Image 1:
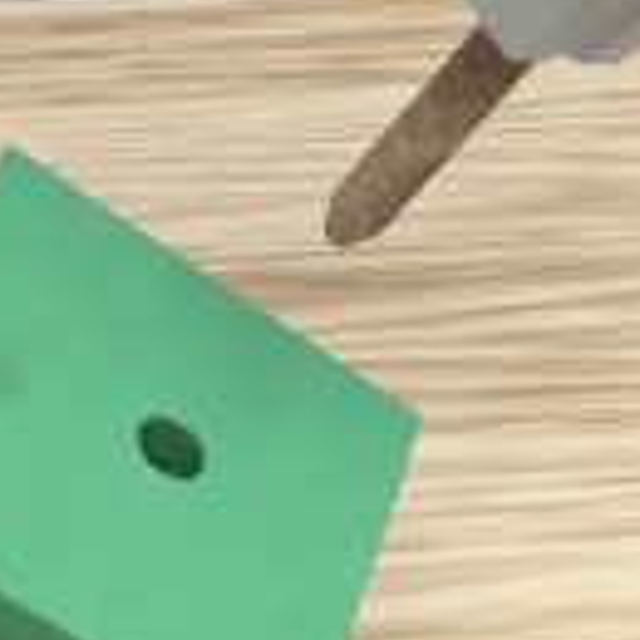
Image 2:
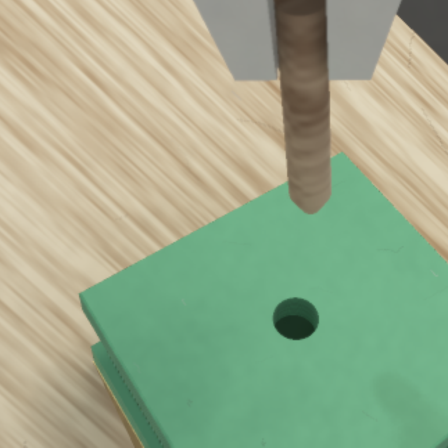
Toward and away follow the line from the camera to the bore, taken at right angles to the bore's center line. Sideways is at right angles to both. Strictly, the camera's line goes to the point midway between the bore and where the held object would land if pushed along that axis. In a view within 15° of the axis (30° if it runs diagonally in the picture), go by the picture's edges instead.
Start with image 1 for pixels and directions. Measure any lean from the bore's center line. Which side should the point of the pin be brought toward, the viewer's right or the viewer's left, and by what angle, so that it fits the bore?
The viewer's right, 2.3°
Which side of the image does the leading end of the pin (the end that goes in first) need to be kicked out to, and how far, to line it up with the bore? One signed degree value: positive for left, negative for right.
-2.3°
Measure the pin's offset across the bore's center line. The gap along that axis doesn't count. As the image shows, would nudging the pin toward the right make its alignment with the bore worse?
No
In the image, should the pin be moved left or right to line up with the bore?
Right
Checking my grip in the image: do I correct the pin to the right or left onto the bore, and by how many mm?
Right, 1 mm
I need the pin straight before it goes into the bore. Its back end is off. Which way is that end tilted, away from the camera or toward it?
Away from the camera.
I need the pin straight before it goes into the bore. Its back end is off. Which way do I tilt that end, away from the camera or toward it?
Toward the camera.
